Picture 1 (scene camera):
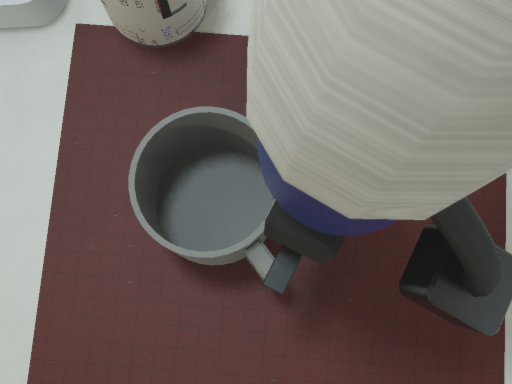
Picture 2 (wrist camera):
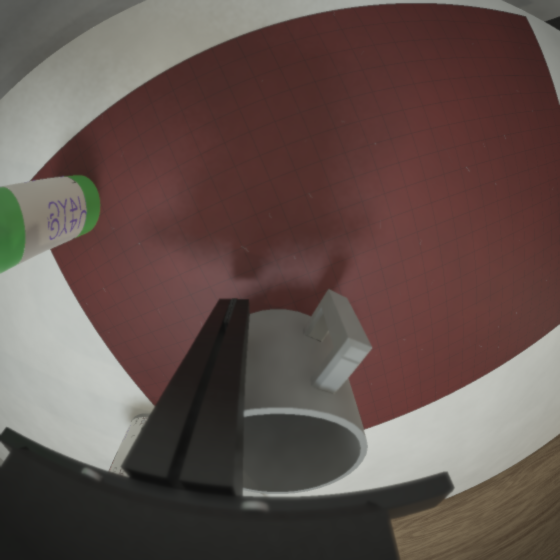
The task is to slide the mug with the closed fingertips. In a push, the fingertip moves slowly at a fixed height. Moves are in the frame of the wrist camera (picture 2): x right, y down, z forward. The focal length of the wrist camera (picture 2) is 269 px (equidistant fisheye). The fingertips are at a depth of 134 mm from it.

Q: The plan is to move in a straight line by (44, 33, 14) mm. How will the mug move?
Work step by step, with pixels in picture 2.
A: The push goes from (235, 305) to (316, 360).
In picture 2, it goes mostly right.
The center of mass is at (282, 391). Projected to the push's height, it's at (281, 385).
The push's line passes above the center of mass.
Pushing right, above the center of mass, turns it clockwise.
Answer: It slides, and turns clockwise by about 30° (seen from above).

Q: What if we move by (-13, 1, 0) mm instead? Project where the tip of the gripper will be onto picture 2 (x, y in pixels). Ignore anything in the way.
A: (209, 307)

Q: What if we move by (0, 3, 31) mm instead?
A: (243, 305)

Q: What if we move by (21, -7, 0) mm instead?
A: (276, 290)

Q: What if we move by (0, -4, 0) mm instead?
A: (234, 297)

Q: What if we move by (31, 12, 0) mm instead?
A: (295, 328)
